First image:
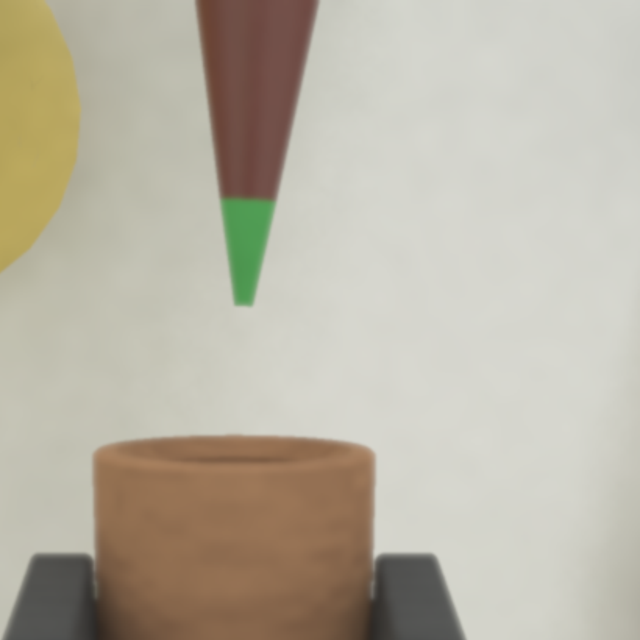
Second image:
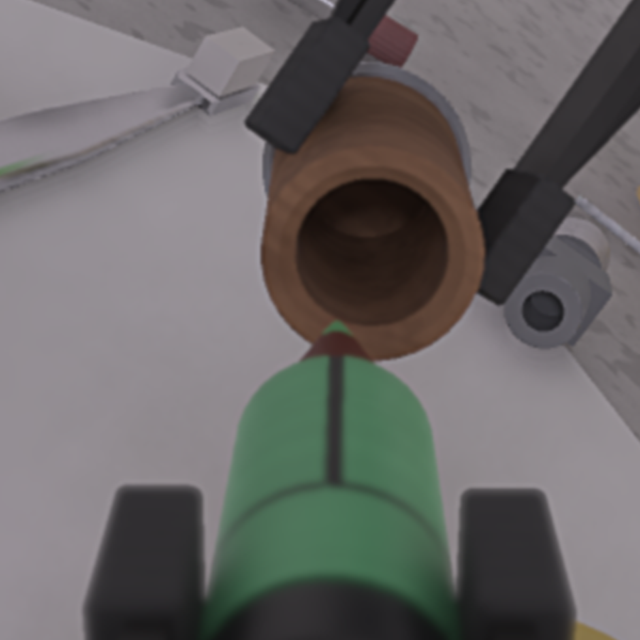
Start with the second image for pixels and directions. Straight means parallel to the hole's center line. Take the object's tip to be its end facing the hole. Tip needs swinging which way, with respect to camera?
Toward the camera.
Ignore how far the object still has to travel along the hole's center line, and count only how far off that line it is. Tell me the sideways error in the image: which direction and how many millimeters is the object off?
Left, 4.2 mm
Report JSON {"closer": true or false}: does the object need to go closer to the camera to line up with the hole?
{"closer": true}
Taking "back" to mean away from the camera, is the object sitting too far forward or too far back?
too far back
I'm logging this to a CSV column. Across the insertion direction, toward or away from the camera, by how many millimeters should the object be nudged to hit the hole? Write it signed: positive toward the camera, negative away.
3.9
